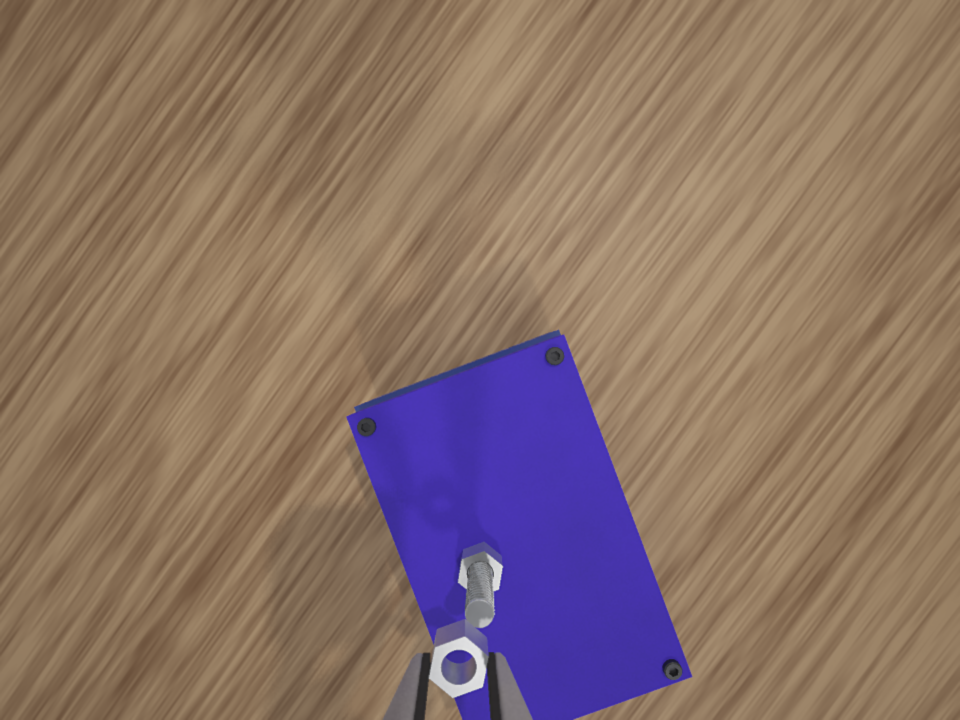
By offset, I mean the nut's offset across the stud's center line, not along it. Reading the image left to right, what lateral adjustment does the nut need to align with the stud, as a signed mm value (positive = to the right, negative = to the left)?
+4.7 mm
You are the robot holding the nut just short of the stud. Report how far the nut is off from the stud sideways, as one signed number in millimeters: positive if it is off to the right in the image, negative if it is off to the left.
-4.7 mm
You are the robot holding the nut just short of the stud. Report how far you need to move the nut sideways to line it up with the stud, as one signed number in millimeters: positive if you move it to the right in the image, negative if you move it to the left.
+4.7 mm
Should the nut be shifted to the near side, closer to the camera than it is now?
Yes
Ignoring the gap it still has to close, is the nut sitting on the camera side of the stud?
No
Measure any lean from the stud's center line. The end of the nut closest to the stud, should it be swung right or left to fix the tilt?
It should be swung right.
